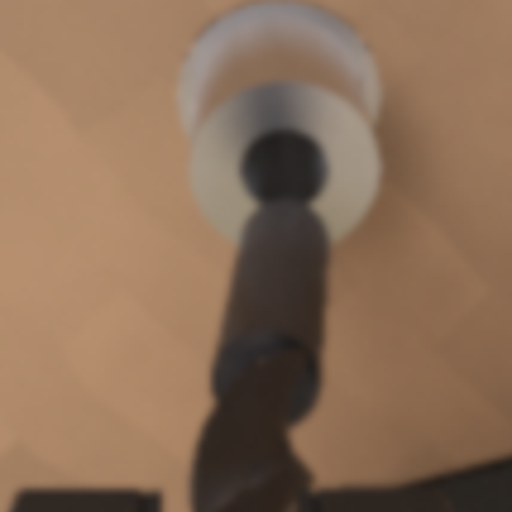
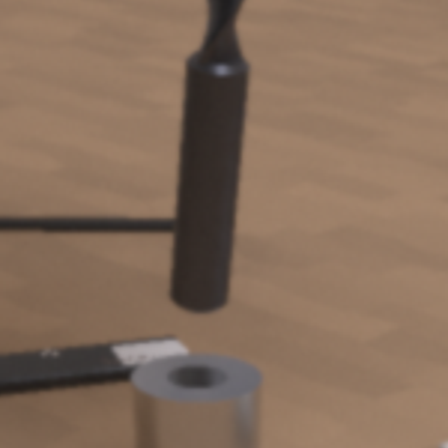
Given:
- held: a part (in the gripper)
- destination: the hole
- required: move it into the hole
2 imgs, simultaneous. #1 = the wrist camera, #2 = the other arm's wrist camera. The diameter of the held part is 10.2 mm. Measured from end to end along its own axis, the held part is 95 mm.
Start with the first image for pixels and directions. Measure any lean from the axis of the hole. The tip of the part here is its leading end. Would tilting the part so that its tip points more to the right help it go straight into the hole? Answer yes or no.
no

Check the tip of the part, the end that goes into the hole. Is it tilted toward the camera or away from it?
Away from it

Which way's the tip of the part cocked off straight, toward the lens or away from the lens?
Away

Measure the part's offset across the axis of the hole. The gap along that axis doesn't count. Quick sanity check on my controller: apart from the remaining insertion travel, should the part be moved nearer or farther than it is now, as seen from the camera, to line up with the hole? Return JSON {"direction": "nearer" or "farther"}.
{"direction": "nearer"}
